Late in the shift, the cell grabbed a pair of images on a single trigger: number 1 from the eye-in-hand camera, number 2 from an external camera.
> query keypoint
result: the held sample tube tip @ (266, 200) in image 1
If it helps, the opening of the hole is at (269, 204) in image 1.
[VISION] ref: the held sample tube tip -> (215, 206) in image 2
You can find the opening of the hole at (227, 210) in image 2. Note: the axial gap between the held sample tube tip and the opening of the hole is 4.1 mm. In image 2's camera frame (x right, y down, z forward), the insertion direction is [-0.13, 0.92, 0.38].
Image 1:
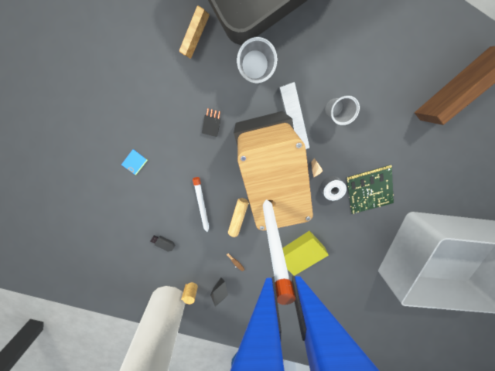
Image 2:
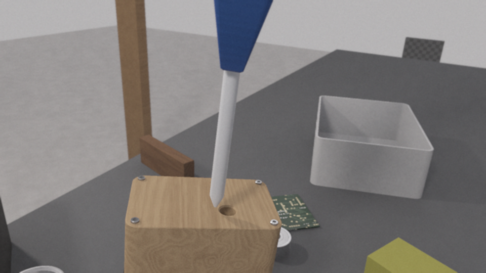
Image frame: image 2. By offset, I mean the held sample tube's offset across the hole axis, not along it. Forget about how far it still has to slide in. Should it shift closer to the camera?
No
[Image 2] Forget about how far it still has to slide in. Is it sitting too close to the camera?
Yes
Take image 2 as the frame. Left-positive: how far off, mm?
8.0 mm
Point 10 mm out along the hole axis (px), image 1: (271, 210)
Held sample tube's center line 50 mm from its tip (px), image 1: (273, 238)
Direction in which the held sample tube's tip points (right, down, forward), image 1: [-0.03, -0.49, 0.87]
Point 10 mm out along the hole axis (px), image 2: (229, 196)
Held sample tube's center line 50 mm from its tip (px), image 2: (224, 131)
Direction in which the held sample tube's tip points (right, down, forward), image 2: [-0.13, 0.92, 0.38]
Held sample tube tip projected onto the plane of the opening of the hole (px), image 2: (214, 211)
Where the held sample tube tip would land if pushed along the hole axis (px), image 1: (265, 198)
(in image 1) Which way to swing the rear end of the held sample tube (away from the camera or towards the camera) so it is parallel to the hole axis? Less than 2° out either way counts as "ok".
ok
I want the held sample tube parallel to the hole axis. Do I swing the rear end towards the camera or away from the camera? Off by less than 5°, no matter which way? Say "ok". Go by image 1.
ok
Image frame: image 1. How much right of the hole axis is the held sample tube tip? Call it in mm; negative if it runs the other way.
-2.4
